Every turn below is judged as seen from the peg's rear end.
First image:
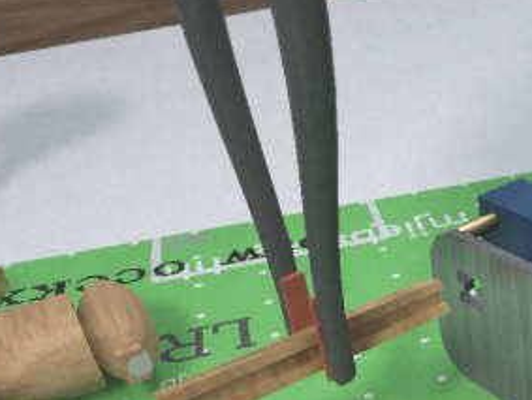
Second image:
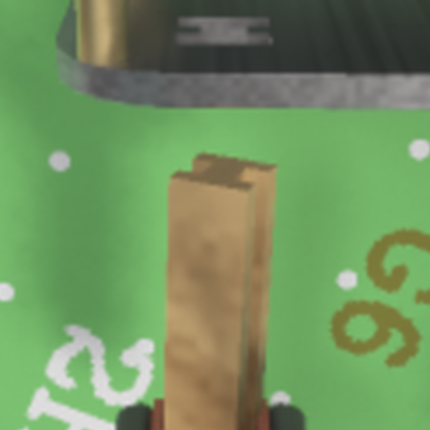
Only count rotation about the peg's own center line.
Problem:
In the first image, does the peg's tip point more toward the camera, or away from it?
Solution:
away
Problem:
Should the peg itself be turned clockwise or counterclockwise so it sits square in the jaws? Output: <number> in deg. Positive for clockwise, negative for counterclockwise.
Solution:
22
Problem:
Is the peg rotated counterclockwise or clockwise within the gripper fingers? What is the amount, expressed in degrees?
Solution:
22° counterclockwise
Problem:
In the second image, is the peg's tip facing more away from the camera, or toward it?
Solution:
toward
